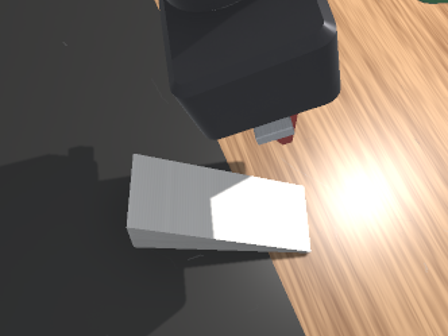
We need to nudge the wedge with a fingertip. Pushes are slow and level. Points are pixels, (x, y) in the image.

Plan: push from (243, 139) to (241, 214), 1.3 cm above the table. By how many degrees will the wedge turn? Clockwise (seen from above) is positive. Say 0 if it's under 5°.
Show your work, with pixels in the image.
In the image, it goes mostly down.
The center of mass is at (198, 208).
The push's line passes right of the center of mass.
Pushing down, right of the center of mass, turns it clockwise.
Answer: 33
